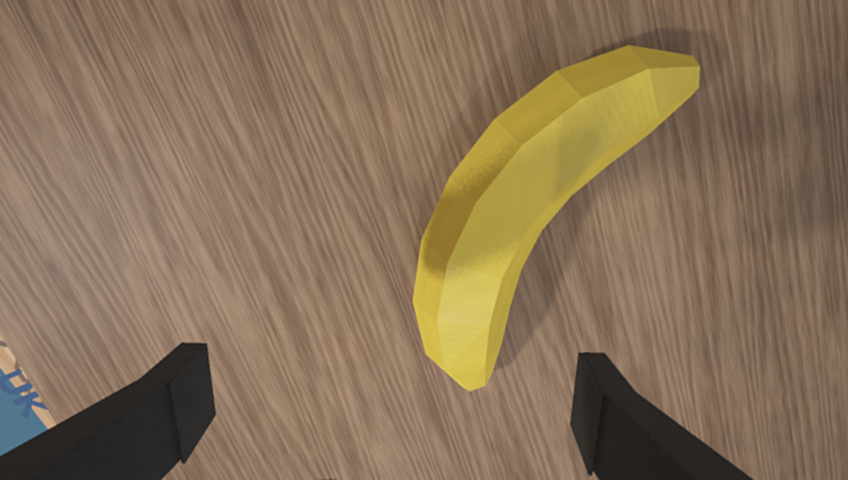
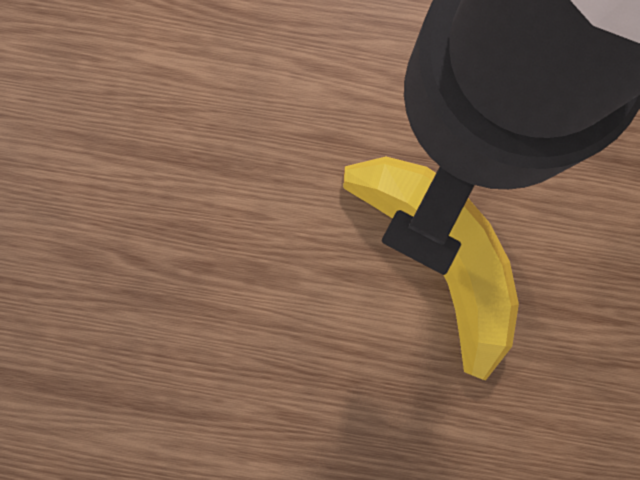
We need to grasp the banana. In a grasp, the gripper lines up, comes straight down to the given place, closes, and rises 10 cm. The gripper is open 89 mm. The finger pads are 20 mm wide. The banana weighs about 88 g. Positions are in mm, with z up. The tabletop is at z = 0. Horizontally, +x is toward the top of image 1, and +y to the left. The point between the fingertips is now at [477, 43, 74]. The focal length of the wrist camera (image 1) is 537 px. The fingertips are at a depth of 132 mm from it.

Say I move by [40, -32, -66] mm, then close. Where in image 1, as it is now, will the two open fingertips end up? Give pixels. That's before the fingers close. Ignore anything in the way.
[368, 170] and [631, 175]

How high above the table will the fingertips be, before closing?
8 mm

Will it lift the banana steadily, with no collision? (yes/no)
yes
